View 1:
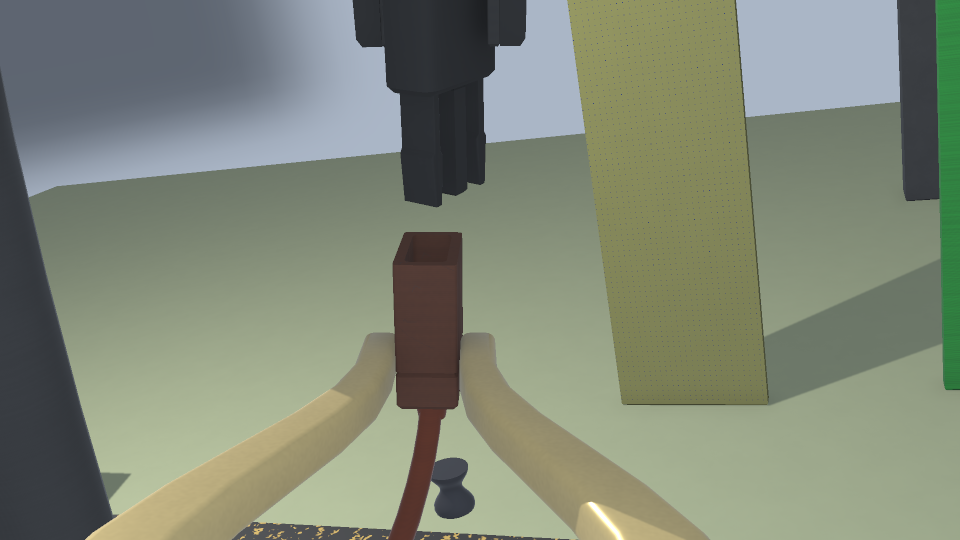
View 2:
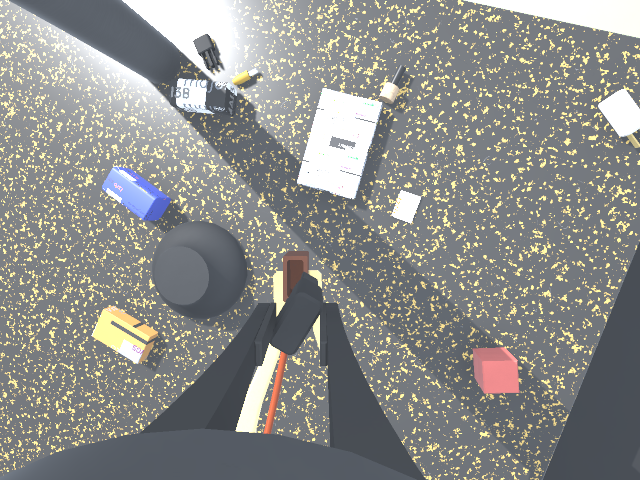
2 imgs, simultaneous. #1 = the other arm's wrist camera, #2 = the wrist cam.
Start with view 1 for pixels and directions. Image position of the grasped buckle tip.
(445, 191)
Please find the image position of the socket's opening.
(429, 247)
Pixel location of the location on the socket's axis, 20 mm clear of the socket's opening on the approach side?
(427, 137)
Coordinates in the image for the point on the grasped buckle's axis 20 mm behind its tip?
(442, 76)
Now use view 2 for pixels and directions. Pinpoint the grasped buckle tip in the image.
(301, 290)
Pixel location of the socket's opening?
(295, 278)
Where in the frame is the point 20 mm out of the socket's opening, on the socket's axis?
(292, 287)
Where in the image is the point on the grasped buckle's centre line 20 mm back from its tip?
(298, 306)
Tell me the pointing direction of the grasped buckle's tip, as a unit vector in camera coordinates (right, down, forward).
[0.00, -0.16, 0.99]
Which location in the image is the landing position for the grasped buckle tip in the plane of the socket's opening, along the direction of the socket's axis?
(302, 285)
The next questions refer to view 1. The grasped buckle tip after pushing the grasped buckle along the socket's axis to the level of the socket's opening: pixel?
(446, 252)
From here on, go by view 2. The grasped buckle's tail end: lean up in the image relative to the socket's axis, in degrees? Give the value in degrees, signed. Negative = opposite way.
-6
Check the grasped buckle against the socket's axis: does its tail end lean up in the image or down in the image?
Down
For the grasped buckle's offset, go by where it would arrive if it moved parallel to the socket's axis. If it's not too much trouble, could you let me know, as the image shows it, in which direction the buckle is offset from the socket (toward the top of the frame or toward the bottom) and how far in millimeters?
Toward the bottom of the frame, 3.0 mm
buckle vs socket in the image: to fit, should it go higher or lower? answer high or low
high
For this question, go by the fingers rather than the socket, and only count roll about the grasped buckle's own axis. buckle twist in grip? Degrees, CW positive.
+31°
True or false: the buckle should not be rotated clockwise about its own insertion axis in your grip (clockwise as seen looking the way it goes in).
True
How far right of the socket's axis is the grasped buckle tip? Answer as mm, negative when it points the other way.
3.3
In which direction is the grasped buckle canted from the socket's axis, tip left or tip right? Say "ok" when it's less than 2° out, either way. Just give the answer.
ok
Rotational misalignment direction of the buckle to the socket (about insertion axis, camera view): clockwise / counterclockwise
clockwise
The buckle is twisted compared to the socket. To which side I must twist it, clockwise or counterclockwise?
Counterclockwise
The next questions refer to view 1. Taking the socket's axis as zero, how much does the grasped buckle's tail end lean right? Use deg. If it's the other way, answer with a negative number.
-1
